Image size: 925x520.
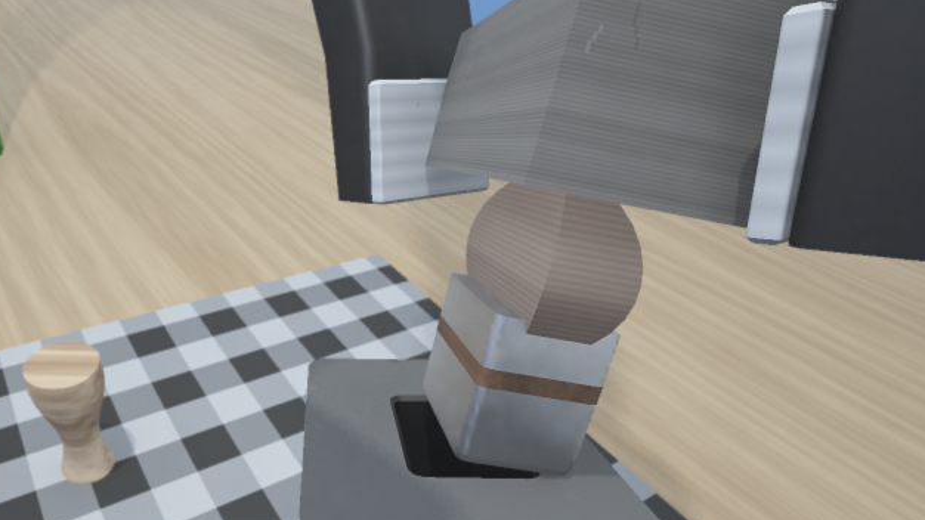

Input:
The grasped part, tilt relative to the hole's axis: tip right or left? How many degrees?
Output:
left, 9 degrees
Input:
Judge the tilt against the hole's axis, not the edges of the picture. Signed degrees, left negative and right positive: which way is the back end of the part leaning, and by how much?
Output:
+9°
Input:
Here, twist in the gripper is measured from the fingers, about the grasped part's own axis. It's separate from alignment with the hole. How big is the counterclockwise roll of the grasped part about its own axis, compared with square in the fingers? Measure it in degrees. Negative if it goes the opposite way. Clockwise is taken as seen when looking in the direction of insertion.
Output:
-29
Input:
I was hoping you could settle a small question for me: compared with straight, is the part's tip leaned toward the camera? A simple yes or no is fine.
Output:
Yes
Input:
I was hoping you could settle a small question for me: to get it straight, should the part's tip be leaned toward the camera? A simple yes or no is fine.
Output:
No
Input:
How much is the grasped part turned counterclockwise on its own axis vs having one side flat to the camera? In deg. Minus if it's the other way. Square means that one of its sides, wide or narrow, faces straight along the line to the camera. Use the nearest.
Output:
+23
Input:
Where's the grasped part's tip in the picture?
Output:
x=487, y=427
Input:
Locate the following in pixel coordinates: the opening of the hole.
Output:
x=456, y=431
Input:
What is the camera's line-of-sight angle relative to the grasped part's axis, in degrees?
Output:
68 degrees
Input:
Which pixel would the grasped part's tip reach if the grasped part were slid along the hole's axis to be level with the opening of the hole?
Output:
x=486, y=436
